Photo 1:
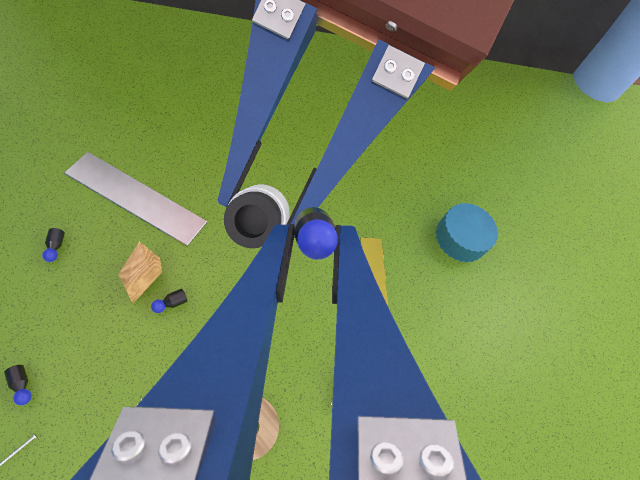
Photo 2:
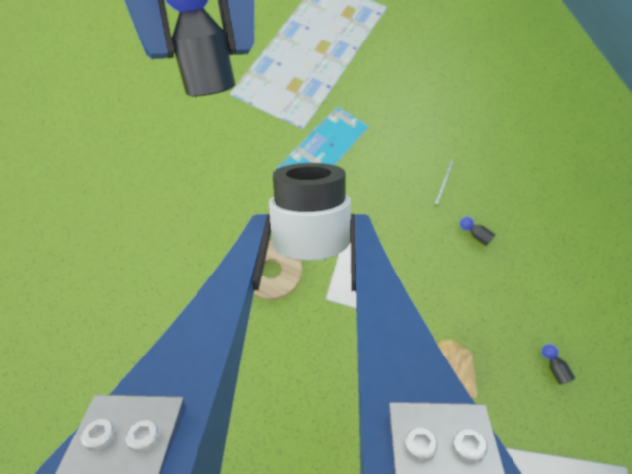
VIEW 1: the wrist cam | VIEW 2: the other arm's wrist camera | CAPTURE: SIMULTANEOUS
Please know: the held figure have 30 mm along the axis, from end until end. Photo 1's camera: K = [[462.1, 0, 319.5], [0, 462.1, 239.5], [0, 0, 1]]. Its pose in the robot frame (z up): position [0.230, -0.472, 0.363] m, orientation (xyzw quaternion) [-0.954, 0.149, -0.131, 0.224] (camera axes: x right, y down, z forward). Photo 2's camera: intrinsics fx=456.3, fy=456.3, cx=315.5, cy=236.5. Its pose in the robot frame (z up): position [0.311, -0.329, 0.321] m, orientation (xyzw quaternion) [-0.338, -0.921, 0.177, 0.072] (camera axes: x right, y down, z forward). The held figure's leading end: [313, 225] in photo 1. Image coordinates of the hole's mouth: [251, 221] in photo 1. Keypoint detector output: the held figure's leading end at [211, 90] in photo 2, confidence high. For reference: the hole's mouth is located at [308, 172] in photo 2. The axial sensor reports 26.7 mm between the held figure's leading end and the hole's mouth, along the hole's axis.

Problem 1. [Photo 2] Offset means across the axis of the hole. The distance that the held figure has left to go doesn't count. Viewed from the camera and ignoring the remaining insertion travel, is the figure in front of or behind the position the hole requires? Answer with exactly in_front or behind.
in_front

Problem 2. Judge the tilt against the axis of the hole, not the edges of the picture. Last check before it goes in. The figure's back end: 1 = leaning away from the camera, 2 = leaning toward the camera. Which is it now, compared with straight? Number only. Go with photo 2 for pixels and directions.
2
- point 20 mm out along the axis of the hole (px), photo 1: [239, 230]
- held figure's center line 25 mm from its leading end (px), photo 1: [317, 240]
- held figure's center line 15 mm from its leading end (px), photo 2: [195, 27]
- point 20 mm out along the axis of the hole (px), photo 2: [306, 106]
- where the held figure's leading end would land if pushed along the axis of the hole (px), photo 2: [222, 189]
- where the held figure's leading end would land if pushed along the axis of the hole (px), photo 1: [318, 214]
